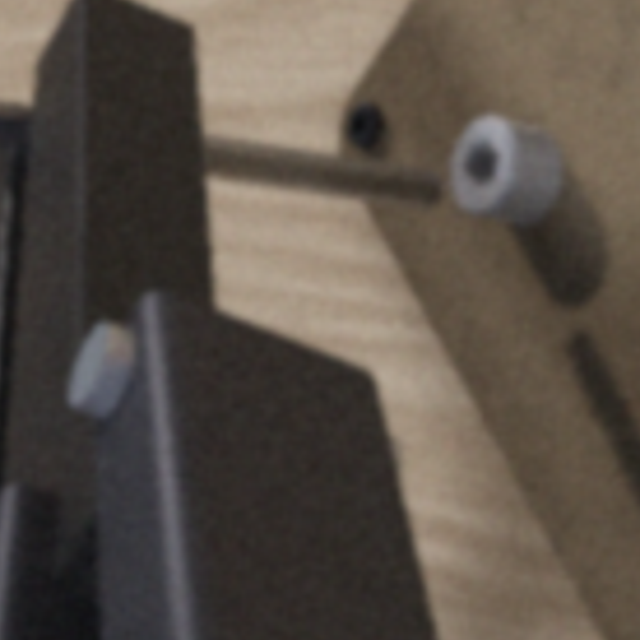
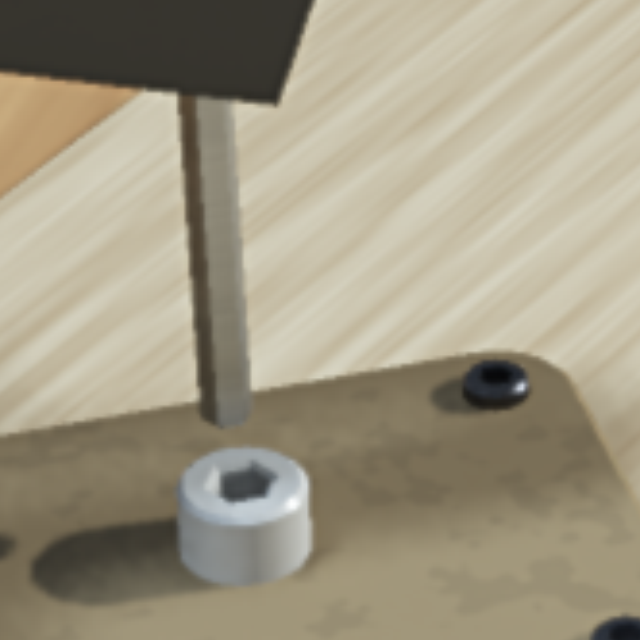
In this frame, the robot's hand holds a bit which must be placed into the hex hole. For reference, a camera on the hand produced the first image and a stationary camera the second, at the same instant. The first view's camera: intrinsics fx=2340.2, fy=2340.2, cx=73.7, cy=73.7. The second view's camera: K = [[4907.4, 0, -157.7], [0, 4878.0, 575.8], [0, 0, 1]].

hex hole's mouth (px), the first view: (480, 165)
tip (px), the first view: (433, 191)
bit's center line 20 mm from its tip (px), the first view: (229, 159)
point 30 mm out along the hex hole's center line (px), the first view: (175, 103)
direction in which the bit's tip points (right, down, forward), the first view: [0.87, 0.15, 0.47]
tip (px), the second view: (226, 416)
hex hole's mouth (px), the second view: (241, 481)
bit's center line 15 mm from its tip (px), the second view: (212, 211)
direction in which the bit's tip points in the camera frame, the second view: [0.10, 0.82, 0.57]
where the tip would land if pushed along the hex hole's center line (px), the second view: (228, 451)
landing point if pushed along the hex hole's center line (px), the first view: (459, 196)
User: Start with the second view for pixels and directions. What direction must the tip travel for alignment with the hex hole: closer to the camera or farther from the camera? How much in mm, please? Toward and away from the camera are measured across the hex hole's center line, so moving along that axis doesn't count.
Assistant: 3.4 mm closer
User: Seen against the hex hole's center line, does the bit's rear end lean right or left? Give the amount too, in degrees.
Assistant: 0°
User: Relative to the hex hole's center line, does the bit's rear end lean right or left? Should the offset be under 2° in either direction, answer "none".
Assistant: none
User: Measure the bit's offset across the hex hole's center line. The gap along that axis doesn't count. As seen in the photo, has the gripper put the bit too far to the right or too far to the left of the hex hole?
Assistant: It has put it too far to the left.
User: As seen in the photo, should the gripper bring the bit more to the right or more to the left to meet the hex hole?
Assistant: It should bring it more to the right.
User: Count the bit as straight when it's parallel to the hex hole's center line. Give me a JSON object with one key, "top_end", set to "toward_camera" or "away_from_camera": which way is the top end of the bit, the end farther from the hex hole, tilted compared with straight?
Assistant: {"top_end": "away_from_camera"}
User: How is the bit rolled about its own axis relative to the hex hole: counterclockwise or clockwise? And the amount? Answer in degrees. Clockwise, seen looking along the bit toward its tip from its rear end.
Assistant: Can't tell exactly from this view: somewhere between 16° clockwise and 13° counterclockwise. A closer look or another angle would help.
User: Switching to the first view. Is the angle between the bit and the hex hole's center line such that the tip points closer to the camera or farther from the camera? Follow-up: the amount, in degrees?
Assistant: 1° closer
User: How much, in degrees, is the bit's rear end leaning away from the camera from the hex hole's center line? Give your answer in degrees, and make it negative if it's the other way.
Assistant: 1
